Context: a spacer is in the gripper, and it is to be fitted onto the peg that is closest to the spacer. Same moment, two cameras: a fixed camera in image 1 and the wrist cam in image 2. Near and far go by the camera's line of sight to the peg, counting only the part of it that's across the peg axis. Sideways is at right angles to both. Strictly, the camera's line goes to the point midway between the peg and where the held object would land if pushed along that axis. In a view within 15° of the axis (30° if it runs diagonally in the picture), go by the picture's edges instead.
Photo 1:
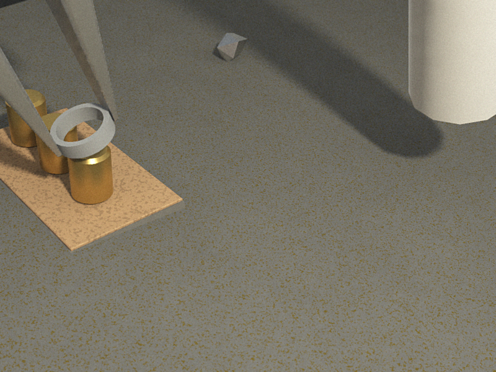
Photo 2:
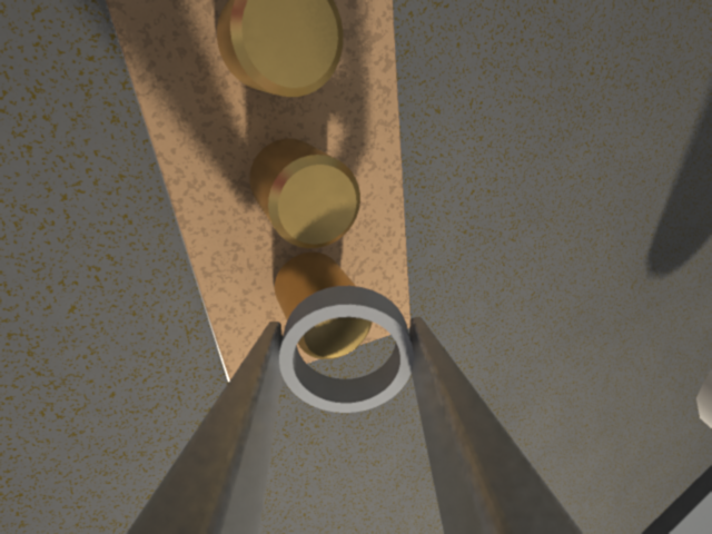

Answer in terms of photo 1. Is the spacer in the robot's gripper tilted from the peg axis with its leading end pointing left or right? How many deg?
right, 18 degrees
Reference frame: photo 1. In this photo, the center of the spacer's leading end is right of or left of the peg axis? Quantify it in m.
left, 0.0007 m
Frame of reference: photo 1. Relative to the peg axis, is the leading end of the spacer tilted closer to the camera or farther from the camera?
farther
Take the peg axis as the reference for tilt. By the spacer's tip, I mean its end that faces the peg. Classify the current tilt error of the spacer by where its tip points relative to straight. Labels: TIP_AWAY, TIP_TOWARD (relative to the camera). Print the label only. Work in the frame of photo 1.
TIP_AWAY
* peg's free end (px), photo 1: [88, 149]
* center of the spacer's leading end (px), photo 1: [86, 136]
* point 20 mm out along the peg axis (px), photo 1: [86, 119]
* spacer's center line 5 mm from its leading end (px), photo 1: [83, 130]
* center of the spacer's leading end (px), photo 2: [346, 339]
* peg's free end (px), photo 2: [337, 328]
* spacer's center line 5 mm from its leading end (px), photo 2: [346, 350]
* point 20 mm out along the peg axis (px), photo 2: [364, 368]
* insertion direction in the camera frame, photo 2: [-0.38, -0.40, 0.84]
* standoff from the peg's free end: 0.0080 m
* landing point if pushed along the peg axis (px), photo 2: [336, 325]
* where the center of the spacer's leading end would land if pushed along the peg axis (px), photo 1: [87, 148]
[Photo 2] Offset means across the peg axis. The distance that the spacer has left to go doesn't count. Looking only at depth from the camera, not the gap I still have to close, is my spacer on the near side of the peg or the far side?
It's on the near side.
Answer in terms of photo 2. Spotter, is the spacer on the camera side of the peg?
Yes
